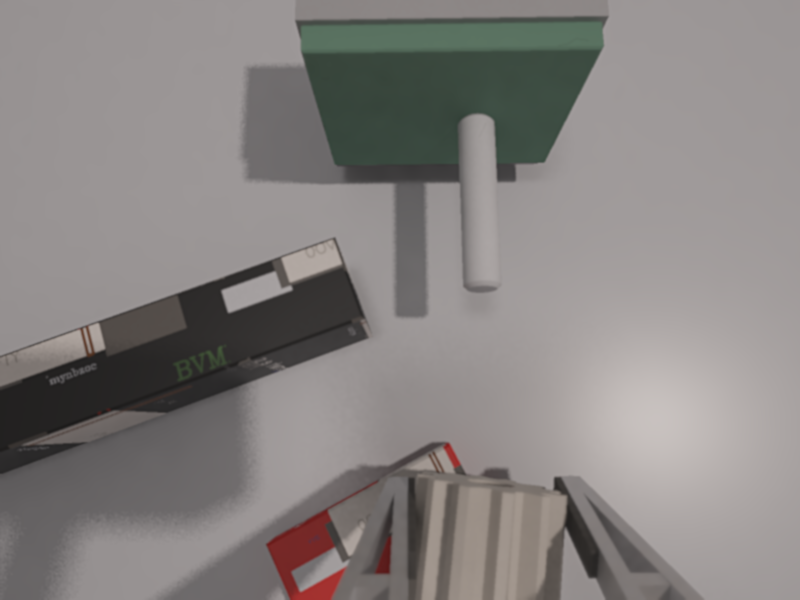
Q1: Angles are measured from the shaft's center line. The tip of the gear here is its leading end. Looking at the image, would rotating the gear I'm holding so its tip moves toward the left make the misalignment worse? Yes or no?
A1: No
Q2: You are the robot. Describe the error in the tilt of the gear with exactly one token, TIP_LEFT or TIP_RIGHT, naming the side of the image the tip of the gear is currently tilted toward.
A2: TIP_RIGHT
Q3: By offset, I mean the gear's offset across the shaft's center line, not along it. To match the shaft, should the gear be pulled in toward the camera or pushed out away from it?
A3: Pulled in
